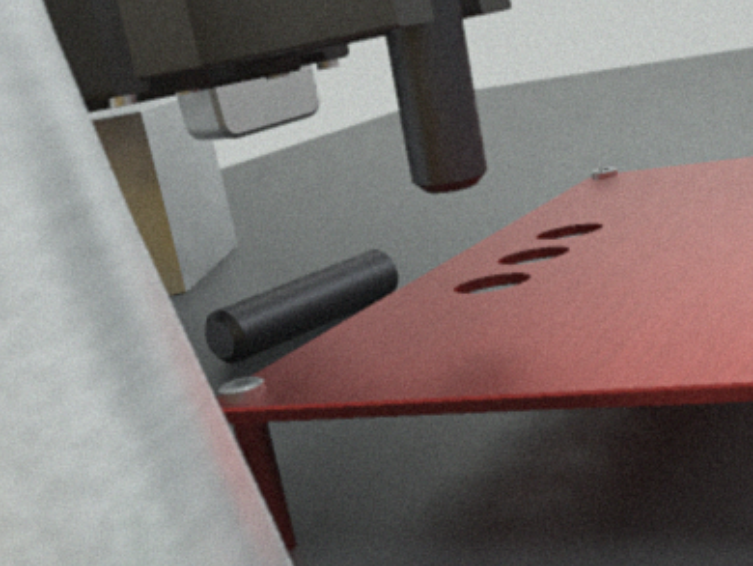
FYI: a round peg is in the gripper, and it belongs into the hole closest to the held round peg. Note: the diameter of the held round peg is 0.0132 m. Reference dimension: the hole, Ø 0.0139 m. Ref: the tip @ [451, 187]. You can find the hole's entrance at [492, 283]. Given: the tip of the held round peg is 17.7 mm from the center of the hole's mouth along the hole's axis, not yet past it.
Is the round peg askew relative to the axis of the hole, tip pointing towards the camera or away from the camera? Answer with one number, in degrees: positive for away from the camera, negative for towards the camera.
3
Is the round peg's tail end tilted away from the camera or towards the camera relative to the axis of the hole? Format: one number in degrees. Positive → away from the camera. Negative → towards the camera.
-3
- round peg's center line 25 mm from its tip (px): [425, 38]
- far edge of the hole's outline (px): [490, 275]
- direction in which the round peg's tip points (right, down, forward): [0.15, 0.92, 0.35]
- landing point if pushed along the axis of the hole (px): [470, 286]
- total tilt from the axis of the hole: 3 degrees
